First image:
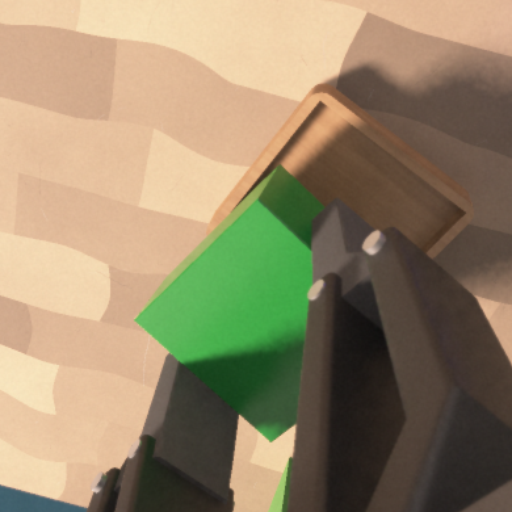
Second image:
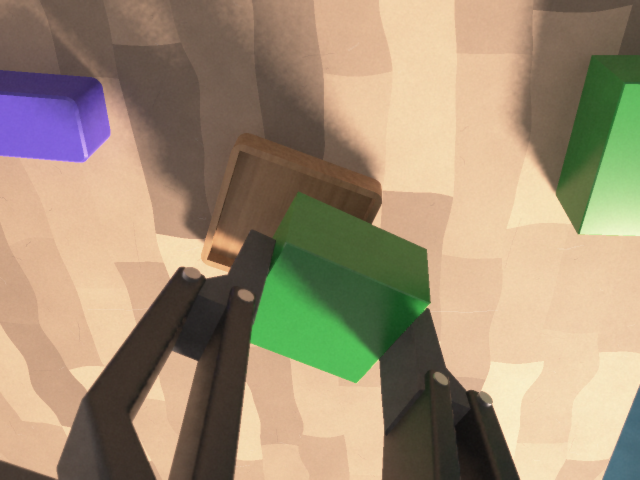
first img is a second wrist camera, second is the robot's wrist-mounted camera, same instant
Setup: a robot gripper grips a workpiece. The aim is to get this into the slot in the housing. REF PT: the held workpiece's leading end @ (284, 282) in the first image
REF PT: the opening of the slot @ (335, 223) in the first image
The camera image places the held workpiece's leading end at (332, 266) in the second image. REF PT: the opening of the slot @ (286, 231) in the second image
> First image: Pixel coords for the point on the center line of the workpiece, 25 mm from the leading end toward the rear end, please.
(266, 326)
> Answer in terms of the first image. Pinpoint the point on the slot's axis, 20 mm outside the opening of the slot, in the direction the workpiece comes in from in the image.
(332, 256)
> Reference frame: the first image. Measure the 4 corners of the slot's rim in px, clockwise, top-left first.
(320, 100), (466, 212), (348, 330), (213, 234)
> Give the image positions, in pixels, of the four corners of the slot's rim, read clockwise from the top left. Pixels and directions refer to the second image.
(239, 150), (376, 199), (326, 299), (206, 259)
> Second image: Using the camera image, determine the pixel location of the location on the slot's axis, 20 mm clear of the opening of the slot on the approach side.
(279, 263)
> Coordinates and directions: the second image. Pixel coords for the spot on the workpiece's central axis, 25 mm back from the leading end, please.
(325, 317)
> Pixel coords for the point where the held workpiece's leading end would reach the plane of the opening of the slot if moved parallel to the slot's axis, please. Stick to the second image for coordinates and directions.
(333, 252)
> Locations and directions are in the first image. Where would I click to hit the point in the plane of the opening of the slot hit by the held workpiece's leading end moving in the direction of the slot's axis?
(288, 266)
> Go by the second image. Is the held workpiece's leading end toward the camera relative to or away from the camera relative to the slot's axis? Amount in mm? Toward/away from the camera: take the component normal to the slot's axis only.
away, 6 mm
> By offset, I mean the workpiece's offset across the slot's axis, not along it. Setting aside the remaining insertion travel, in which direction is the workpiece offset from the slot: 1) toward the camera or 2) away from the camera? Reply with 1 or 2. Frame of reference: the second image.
2
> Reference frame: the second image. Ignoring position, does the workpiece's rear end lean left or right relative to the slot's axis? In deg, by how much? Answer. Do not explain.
left, 1 deg
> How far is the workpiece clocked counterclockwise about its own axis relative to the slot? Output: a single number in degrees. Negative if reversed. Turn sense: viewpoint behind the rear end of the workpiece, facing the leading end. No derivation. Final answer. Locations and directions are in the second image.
-6
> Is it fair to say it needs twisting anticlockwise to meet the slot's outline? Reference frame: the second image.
Yes
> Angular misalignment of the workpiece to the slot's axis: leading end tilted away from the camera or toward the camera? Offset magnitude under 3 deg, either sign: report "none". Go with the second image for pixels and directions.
toward
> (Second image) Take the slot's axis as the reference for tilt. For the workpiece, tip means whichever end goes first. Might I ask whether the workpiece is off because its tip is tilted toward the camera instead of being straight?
Yes
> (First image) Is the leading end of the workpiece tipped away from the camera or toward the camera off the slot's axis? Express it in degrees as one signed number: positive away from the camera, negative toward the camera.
2
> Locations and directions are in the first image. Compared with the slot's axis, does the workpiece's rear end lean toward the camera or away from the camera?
toward
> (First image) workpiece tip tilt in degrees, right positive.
5
